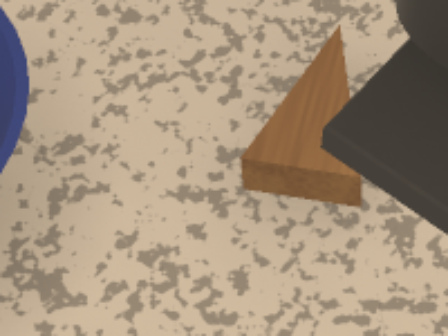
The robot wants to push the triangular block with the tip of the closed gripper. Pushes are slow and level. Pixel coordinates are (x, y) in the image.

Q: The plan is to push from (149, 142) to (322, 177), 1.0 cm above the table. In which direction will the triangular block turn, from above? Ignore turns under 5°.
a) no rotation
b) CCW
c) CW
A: b
